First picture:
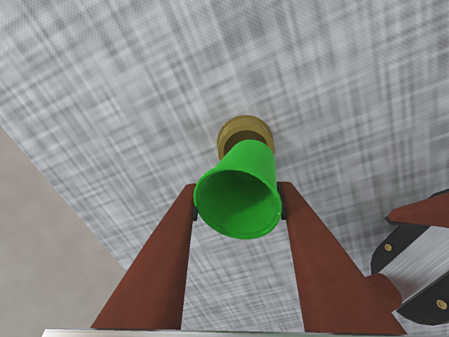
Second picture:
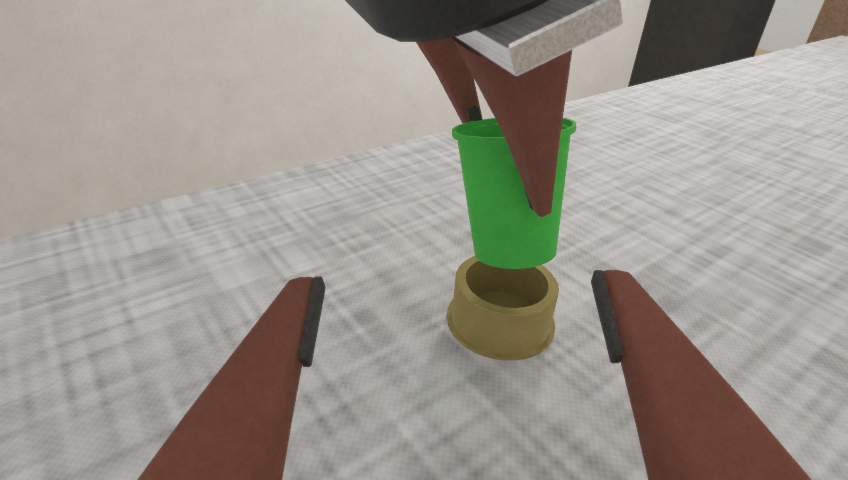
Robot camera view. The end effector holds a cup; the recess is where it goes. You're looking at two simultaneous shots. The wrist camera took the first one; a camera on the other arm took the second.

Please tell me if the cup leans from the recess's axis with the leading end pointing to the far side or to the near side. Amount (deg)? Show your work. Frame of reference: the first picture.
Leading end at [251, 161]
30 mm back along its center line: [241, 188]
If it were straight, that would be at [255, 185]
The difference has a component of 1.4 px to the far side
At about 1.74 px/mm, that's 1.4 / 1.74 = 0.8 mm
Its tail end leans asin(0.8 / 30) = 2° that way, so its leading end points to the near side
Final answer: near side, 2°
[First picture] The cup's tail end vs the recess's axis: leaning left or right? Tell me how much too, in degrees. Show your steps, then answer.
Leading end at [251, 161]
30 mm back along its center line: [241, 188]
If it were straight, that would be at [255, 185]
The difference has a component of 14.1 px left
At about 2.01 px/mm, that's 14.1 / 2.01 = 7.0 mm
Its tail end leans asin(7.0 / 30) = 13° that way, so its leading end points right
Final answer: left, 13°
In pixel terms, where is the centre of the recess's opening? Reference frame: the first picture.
[246, 152]
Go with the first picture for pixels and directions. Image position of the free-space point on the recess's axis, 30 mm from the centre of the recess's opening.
[248, 171]
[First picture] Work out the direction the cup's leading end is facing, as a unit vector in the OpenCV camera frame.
[0.27, -0.48, 0.84]
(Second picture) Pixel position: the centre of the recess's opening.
[506, 280]
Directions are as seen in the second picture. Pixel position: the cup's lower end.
[514, 251]
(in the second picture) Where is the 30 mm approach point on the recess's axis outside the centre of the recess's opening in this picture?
[518, 212]
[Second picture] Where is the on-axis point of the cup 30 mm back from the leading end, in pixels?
[513, 170]
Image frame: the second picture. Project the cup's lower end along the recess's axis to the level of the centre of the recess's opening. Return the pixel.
[509, 284]
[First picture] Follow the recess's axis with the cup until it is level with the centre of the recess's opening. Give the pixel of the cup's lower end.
[249, 152]
